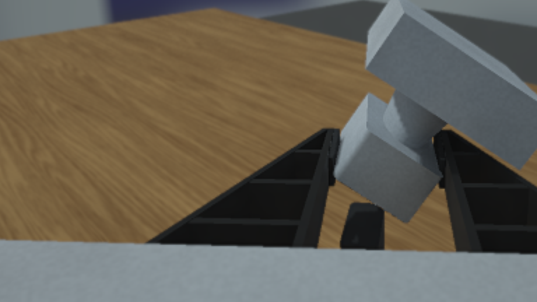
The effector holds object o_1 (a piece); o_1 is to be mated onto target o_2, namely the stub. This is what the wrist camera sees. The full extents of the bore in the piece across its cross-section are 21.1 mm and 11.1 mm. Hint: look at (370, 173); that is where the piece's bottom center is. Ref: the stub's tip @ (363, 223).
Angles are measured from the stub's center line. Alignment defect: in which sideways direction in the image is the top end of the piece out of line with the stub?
Right

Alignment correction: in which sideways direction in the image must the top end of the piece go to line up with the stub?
Left

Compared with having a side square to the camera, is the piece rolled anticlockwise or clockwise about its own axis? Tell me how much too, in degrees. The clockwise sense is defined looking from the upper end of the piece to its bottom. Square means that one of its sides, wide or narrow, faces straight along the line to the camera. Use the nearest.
anticlockwise, 14°

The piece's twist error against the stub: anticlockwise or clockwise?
The twist error is anticlockwise.

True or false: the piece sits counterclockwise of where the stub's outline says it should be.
True.

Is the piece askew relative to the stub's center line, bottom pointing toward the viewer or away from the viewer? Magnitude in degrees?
toward, 3°

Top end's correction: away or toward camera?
toward

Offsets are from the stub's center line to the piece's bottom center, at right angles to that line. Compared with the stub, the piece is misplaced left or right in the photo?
Right

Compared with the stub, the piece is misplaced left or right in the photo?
Right
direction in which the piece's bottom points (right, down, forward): [-0.55, 0.82, 0.18]
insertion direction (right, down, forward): [0.01, 0.97, 0.25]
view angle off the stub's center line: 57°
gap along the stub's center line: 14.6 mm
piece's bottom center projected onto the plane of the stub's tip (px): (371, 225)
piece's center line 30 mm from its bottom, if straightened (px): (370, 57)
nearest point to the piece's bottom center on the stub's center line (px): (363, 171)
